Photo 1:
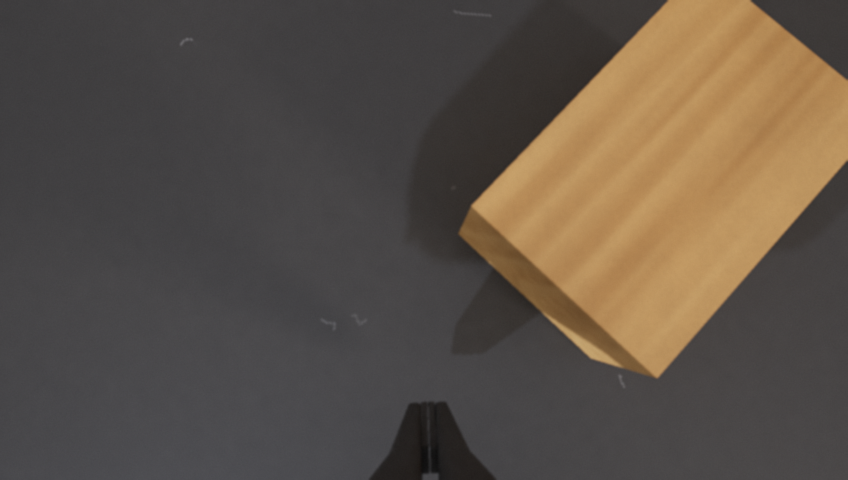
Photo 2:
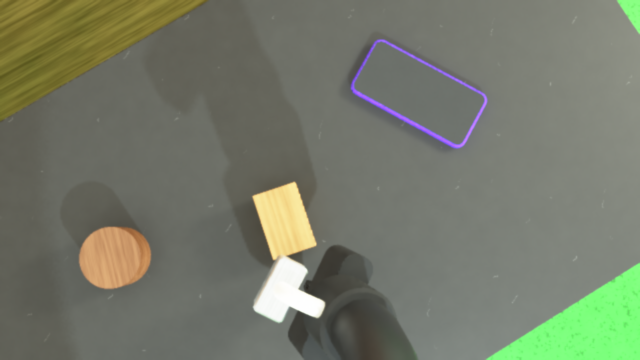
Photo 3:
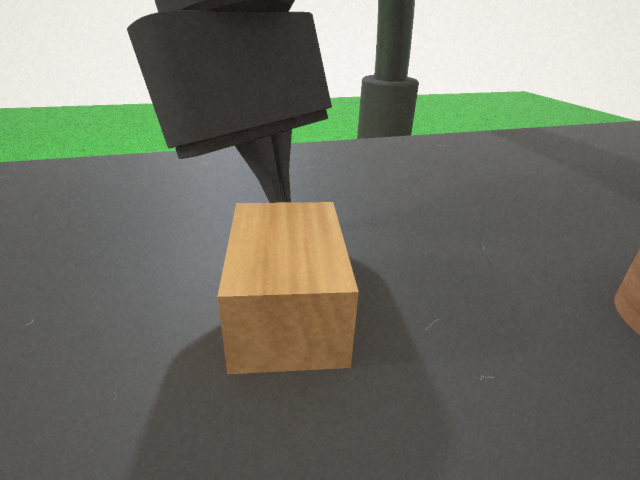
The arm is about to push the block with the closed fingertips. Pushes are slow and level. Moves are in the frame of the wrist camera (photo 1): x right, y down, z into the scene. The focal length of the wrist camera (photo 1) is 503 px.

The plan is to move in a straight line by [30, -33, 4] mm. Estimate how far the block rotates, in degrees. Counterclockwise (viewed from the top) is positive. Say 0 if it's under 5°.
0

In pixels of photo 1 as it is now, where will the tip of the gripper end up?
[558, 267]

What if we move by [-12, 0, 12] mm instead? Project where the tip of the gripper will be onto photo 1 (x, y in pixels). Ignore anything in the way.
[380, 396]

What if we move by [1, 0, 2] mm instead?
[431, 410]
